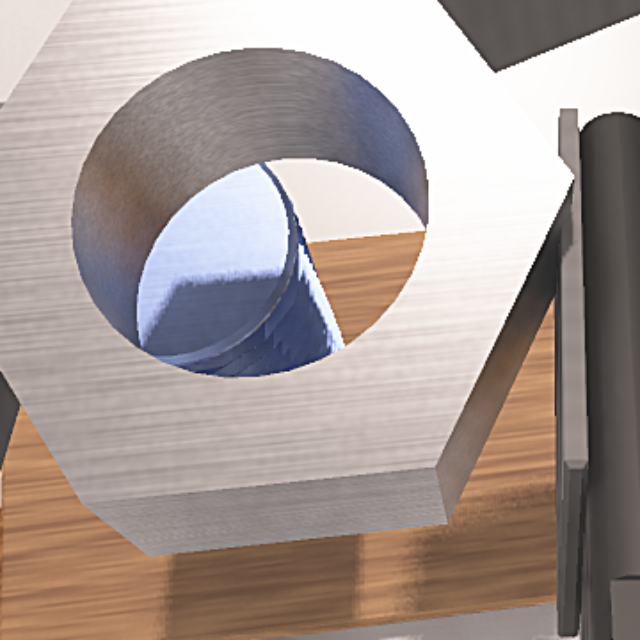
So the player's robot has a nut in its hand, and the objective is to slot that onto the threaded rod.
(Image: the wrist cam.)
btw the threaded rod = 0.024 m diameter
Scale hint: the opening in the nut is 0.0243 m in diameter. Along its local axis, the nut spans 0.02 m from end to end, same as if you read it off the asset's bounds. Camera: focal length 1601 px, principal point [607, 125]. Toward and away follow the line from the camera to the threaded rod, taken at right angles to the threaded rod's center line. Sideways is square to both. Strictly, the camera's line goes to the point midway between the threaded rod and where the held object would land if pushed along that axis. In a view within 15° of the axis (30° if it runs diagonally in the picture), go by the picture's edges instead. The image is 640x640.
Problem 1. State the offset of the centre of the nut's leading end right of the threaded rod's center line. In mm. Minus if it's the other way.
6.9

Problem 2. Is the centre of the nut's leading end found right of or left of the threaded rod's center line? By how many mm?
Right, 6.9 mm

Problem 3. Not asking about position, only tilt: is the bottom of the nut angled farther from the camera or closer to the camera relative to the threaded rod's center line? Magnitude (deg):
0.0°

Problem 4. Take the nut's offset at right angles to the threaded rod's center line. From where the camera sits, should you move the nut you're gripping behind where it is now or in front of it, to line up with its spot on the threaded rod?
Behind
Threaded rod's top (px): [169, 242]
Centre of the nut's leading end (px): [290, 297]
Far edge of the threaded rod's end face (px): [122, 147]
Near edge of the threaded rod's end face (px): [218, 341]
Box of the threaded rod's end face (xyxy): [49, 135, 288, 356]
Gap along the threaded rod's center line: 17.3 mm
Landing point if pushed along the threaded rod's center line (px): [315, 357]
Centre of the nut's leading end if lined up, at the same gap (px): [127, 170]
